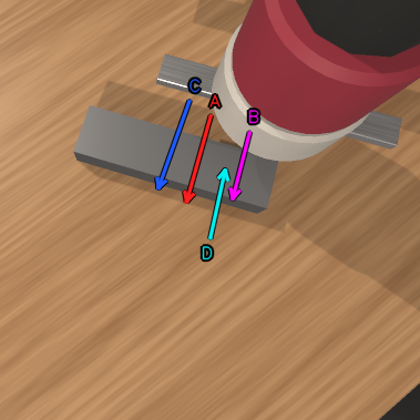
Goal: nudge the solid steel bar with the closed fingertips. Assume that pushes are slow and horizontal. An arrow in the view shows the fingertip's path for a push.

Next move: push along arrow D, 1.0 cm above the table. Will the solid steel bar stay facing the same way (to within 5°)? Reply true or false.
false

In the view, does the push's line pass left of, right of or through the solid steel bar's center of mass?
Right of it

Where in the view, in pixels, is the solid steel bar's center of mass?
(174, 159)

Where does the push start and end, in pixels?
From (210, 238) to (225, 170)
